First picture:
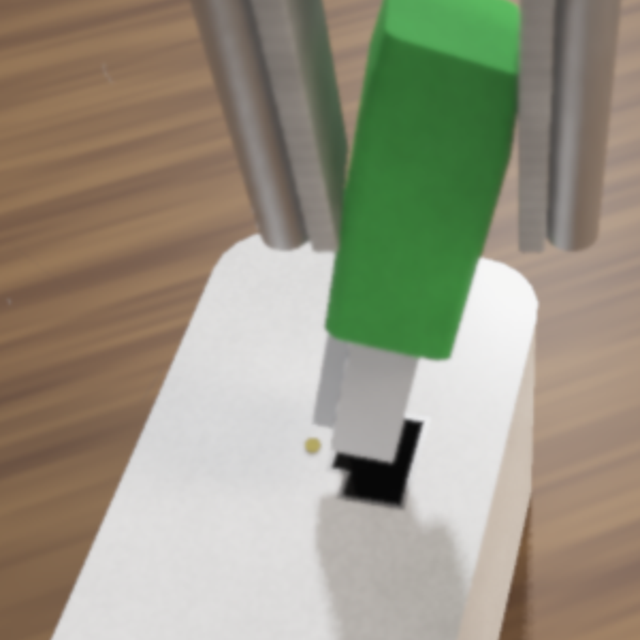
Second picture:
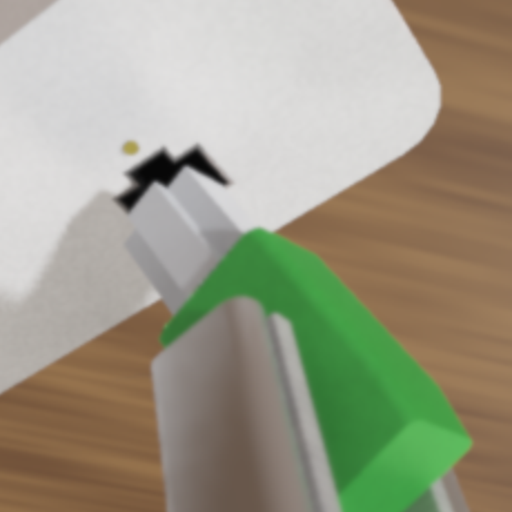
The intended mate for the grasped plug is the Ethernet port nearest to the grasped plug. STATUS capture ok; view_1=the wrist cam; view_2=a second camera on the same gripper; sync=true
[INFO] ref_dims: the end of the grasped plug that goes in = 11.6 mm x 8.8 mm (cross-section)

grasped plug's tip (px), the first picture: (364, 421)
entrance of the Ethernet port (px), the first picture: (384, 457)
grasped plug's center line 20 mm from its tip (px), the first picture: (401, 258)
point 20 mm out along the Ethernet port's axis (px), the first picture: (359, 335)
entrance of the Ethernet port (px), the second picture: (173, 190)
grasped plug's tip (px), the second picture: (171, 214)
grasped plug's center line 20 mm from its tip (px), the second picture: (261, 326)
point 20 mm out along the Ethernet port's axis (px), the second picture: (191, 303)
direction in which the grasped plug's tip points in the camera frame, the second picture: [-0.36, -0.57, 0.74]
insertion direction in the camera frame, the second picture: [0.00, -0.61, 0.80]
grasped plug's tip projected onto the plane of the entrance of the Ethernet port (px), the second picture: (166, 182)
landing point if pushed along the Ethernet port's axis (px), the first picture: (371, 454)
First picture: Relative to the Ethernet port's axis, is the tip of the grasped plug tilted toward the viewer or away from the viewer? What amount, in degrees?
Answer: 9 degrees toward
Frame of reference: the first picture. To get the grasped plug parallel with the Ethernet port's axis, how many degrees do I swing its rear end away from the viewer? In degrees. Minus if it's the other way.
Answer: -9
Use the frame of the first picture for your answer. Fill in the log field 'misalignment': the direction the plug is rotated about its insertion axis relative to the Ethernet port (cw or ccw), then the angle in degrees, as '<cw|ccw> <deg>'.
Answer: ccw 11
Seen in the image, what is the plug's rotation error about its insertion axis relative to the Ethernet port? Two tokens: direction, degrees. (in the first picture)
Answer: anticlockwise 11
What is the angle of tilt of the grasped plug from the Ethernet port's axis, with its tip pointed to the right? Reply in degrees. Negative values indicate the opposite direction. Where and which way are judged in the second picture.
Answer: -21
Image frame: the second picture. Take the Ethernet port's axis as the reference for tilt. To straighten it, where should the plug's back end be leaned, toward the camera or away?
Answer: It should be leaned toward the camera.
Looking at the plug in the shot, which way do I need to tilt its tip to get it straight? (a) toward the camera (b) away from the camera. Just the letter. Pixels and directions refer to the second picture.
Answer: b
